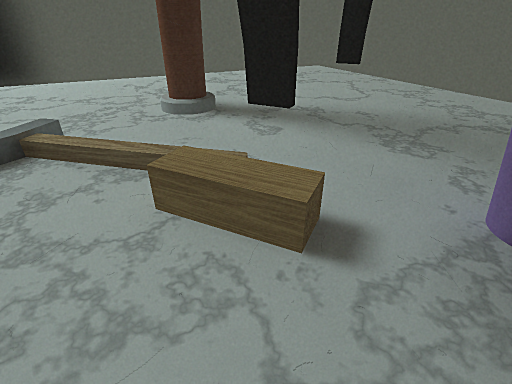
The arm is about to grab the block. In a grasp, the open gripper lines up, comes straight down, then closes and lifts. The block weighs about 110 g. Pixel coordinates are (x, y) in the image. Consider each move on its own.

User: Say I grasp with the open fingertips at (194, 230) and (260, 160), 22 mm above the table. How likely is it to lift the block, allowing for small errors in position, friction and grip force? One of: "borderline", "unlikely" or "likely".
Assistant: likely

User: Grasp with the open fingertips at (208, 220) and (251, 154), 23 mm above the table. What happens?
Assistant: It's held firmly, and lifts cleanly.

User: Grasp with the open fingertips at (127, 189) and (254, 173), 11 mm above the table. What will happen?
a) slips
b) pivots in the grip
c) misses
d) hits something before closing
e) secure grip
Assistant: a

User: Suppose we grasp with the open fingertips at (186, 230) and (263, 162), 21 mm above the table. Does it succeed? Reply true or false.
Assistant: true

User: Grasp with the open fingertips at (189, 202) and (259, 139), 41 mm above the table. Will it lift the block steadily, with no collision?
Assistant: No.

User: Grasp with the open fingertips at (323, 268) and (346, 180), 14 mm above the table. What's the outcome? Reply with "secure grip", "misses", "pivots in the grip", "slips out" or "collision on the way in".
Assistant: misses

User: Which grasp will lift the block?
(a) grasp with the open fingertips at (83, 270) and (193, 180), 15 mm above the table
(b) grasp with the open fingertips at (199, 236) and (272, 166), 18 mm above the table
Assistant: (b)

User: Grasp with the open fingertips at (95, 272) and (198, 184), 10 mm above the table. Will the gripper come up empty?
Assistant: Yes.

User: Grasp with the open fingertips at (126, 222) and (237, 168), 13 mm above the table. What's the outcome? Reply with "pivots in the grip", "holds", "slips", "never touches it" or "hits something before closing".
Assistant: hits something before closing
